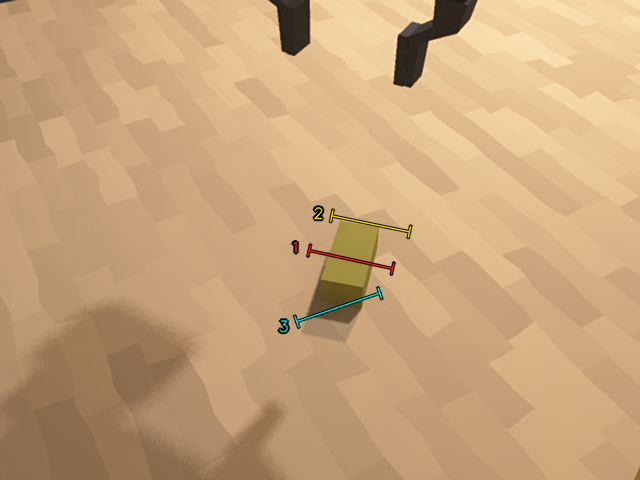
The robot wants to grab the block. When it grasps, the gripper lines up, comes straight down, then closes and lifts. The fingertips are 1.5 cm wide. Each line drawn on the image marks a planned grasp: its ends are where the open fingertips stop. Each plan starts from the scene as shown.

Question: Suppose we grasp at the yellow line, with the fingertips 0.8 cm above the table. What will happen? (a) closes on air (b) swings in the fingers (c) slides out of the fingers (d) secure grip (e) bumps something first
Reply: a

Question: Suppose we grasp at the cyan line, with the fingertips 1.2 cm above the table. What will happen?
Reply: A finger catches its edge, and pushes it aside.
